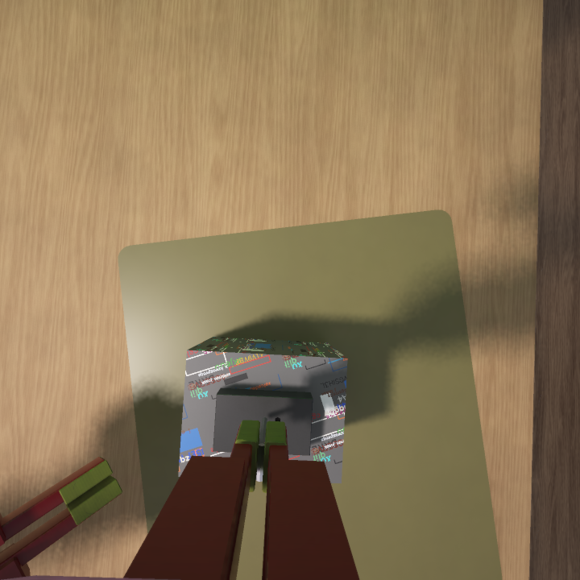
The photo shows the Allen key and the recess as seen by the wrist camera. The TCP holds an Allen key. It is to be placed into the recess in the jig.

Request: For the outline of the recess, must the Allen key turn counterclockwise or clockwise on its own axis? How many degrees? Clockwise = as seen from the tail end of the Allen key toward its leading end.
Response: Hard to tell from this view: probably between 26° clockwise and 14° counterclockwise. A closer look or another angle would help.

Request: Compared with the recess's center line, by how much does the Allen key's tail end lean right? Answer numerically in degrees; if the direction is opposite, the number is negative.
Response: 0

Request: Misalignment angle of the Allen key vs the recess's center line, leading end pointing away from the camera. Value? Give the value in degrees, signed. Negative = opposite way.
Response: 0

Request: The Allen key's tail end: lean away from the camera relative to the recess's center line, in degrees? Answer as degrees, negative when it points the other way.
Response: 0

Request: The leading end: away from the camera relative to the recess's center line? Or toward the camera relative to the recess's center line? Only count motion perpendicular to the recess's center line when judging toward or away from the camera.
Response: toward

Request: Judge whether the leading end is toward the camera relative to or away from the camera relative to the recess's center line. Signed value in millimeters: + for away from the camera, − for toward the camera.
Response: -2

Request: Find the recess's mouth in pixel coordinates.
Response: [277, 420]

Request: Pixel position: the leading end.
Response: [264, 419]

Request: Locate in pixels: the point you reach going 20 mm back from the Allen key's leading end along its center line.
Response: [263, 432]

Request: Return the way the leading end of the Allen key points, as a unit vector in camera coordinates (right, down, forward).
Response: [-0.04, 0.04, 1.00]

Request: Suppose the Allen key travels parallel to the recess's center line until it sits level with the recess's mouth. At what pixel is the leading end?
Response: [264, 417]

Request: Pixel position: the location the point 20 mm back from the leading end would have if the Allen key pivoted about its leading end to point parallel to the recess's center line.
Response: [263, 432]
